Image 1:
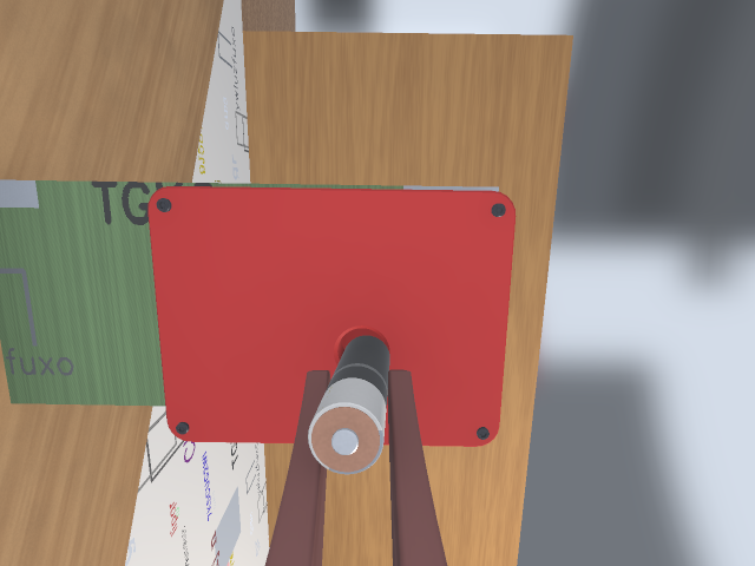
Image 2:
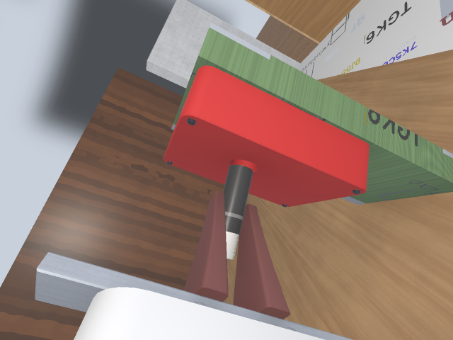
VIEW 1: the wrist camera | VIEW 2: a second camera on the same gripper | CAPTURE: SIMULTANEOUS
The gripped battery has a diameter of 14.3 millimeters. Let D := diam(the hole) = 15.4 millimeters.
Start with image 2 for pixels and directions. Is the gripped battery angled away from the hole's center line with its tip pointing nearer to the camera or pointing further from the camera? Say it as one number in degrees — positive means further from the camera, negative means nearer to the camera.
-4
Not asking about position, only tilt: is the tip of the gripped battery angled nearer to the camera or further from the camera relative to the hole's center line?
Nearer
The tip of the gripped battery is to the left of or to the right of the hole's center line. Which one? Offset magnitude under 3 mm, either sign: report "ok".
ok
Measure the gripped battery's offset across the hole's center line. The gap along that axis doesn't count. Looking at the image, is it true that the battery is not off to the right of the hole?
Yes
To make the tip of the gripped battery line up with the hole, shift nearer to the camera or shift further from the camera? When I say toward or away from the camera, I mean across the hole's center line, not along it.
Further
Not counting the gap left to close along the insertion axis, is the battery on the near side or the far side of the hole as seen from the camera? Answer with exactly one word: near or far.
near
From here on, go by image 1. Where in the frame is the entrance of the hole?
[361, 352]
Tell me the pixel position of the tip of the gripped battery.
[366, 357]
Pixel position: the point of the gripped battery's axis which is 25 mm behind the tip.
[358, 388]
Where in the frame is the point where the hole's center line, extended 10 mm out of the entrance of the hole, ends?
[360, 365]
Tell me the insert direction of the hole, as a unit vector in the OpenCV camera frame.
[0.01, -0.19, 0.98]
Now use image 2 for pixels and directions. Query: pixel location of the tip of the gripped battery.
[241, 168]
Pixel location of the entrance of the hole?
[244, 166]
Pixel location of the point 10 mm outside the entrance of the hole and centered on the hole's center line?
[240, 181]
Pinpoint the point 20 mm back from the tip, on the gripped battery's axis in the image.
[233, 201]
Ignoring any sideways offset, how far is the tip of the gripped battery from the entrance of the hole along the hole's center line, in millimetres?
2.4 mm
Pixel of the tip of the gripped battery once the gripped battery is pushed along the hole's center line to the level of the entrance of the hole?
[242, 164]
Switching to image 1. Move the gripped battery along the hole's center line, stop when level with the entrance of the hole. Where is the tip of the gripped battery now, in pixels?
[367, 354]
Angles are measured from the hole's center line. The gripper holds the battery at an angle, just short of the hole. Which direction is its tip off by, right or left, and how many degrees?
Right, 3 degrees
